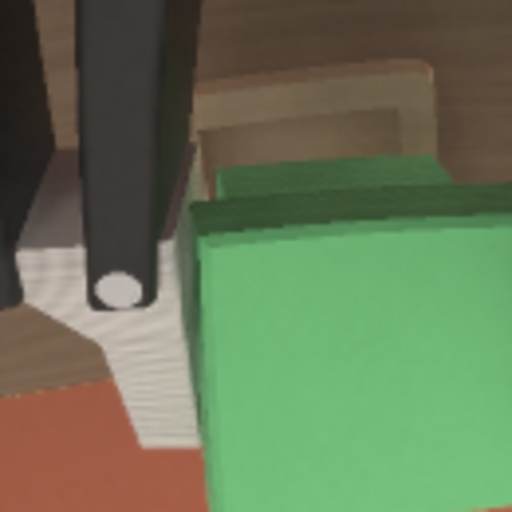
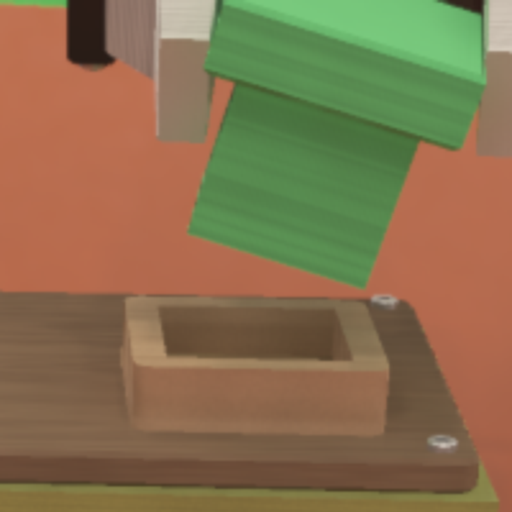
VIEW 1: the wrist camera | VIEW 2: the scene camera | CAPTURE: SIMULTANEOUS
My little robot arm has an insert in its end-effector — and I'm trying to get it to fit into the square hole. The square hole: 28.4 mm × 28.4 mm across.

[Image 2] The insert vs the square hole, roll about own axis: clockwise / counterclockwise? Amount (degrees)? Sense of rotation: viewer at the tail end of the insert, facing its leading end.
clockwise, 7 degrees
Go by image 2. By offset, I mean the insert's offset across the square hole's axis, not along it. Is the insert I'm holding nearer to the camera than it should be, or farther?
It's nearer than it should be.
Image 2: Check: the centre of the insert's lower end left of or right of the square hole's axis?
right
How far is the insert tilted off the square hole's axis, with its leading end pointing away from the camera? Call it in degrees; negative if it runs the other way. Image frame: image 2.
+3
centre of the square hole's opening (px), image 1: [307, 206]
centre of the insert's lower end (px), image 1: [321, 254]
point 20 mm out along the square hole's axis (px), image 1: [295, 255]
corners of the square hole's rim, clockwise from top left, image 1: [197, 130], [398, 107], [411, 283], [226, 302]
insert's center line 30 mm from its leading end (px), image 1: [374, 358]
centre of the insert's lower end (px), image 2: [280, 235]
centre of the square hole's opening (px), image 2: [252, 332]
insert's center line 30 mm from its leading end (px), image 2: [345, 50]
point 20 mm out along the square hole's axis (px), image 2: [261, 207]
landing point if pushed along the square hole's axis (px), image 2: [273, 336]
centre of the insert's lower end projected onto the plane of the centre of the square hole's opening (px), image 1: [329, 215]
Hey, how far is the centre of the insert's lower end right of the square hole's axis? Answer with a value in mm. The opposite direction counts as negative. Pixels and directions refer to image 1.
+3.4
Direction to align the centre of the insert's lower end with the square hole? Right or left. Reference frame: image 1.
left
